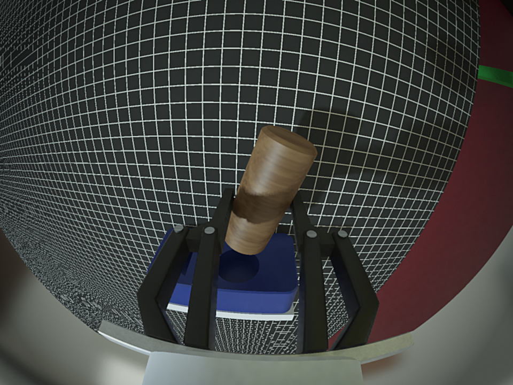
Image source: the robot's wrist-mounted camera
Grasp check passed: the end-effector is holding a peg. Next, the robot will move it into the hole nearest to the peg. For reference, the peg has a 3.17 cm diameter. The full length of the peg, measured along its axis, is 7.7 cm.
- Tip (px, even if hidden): (243, 238)
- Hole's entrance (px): (237, 264)
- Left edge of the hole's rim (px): (215, 265)
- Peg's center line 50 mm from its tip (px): (271, 179)
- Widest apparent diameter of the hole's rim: 44 px
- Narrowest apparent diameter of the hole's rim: 34 px
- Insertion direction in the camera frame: [-0.01, 0.85, 0.53]
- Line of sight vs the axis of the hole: 38°
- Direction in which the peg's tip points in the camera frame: [-0.35, 0.79, 0.50]
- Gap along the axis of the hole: 25 mm
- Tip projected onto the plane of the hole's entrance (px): (244, 260)

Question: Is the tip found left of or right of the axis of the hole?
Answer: Right

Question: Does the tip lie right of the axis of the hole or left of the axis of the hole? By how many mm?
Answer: Right, 6 mm

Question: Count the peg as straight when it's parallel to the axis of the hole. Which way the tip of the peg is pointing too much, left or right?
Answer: It points too much to the left.

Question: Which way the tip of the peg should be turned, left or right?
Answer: It should be turned to the right.

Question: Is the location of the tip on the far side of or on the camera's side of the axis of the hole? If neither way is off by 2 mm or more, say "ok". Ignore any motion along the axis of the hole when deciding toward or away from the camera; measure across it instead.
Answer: Far side

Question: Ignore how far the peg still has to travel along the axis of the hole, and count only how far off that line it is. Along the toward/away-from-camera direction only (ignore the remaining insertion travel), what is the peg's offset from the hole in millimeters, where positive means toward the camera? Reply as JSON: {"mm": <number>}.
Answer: {"mm": -4}

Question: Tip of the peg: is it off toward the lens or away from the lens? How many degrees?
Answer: Away from the lens, 2°

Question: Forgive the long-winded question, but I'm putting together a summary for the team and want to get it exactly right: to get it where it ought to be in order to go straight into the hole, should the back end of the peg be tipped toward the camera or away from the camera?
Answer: Away
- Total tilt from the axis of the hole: 20°
